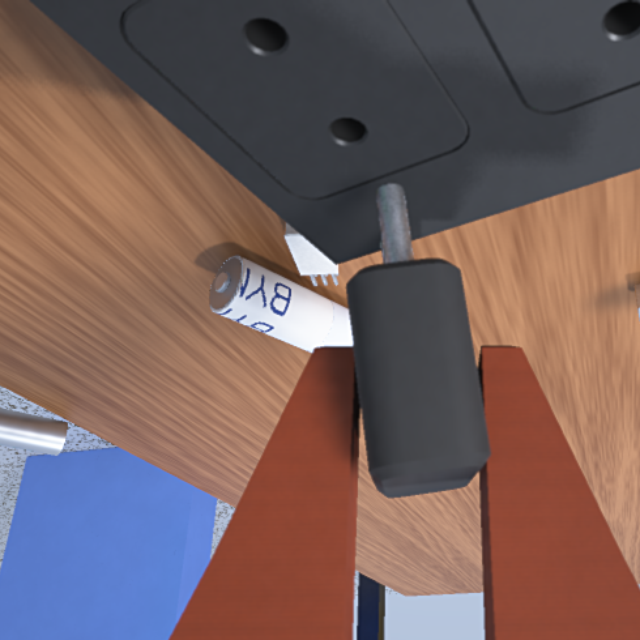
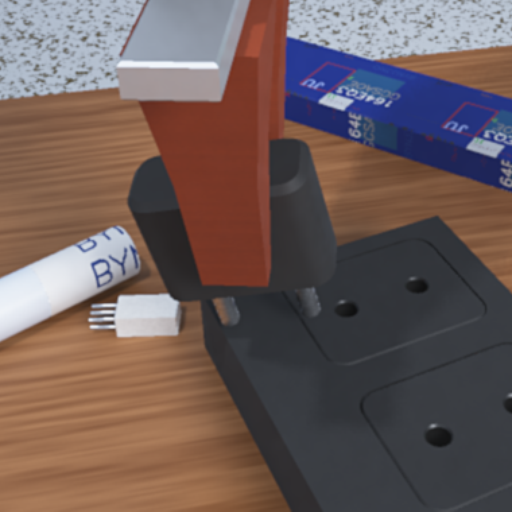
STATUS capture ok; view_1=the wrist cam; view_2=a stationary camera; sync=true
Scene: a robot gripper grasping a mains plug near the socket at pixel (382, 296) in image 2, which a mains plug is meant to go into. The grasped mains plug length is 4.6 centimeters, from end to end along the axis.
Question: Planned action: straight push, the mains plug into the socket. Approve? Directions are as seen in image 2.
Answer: Not yet. Swing the mains plug's tail end 11° to the right and 7° away from the viewer, pivoting on its tip. Twist it 29° anticlockwise, as seen from its tail end. Move the mains plug 26.0 mm to the right and 8.7 mm away from the viewer. Then push it straight in.
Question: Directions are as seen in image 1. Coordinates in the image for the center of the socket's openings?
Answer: (310, 88)
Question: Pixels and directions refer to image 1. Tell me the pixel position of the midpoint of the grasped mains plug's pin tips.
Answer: (390, 215)
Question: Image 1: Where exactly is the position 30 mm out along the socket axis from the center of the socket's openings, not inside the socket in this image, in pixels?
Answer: (294, 270)
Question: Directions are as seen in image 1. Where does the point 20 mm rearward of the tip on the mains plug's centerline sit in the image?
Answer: (406, 326)
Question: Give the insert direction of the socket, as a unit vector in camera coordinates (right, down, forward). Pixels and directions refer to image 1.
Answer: [-0.02, -0.91, 0.42]
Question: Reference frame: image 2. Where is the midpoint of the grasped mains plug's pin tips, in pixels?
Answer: (271, 315)
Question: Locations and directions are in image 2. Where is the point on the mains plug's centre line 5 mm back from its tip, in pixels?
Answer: (265, 301)
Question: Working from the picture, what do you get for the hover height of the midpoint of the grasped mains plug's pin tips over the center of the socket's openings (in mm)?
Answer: 2.4
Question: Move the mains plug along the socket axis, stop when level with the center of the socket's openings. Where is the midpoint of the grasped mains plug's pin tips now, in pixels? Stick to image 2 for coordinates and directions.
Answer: (271, 323)
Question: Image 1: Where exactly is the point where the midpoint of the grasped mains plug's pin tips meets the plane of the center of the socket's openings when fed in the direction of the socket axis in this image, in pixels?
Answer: (390, 204)
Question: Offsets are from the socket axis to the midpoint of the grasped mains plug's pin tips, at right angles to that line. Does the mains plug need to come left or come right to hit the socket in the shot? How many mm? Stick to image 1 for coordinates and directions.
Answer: Left, 13.1 mm
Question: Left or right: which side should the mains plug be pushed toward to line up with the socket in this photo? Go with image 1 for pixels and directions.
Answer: left
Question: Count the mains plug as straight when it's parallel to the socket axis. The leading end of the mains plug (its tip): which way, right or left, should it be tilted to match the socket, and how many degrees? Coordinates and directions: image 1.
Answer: Right, 9°
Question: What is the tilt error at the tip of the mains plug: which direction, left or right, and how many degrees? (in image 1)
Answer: Left, 9°
